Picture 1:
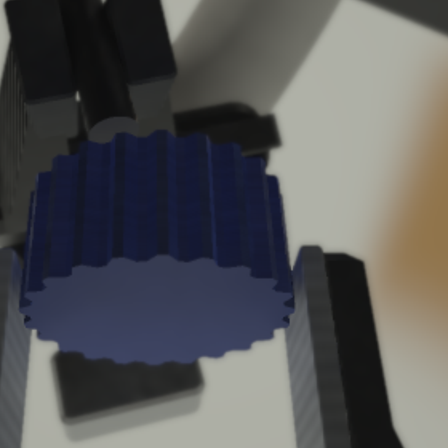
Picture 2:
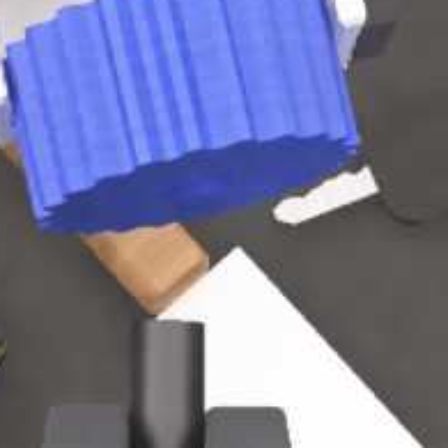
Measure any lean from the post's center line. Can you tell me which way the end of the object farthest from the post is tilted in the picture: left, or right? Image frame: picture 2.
Left
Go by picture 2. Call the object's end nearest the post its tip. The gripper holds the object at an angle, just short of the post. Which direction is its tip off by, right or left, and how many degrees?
Right, 13 degrees
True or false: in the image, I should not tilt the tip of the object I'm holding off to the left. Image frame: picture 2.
False
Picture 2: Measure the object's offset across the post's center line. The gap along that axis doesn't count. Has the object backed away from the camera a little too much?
Yes
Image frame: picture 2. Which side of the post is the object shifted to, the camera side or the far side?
The far side, 1.2 mm.
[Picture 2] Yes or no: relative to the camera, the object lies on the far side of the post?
Yes
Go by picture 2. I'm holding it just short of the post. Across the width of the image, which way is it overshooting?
To the right.
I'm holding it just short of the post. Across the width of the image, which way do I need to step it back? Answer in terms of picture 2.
To the left.
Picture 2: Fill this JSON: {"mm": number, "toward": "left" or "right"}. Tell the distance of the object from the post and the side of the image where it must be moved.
{"mm": 2.5, "toward": "left"}
